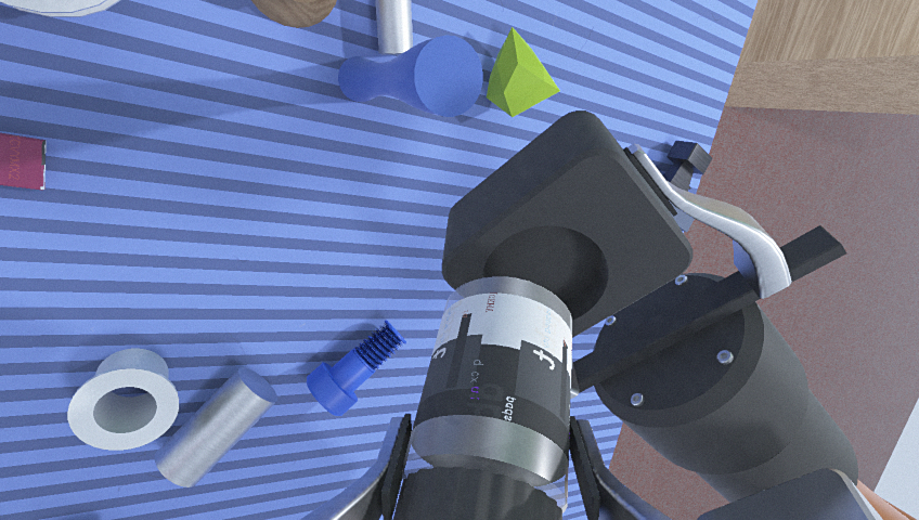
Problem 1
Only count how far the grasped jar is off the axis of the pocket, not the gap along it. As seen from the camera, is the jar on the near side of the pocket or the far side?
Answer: far
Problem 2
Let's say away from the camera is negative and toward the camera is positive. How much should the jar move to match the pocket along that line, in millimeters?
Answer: +2.5 mm
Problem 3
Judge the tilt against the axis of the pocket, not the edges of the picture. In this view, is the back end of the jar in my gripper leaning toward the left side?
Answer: Yes
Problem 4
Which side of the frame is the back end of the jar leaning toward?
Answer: Left
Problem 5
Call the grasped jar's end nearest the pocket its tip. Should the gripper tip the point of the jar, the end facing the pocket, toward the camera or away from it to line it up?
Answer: Away from it
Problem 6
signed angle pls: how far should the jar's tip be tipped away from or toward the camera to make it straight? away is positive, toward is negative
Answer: +9.7°
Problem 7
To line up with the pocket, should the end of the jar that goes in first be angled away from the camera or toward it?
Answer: away
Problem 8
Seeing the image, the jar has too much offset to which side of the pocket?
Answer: The left
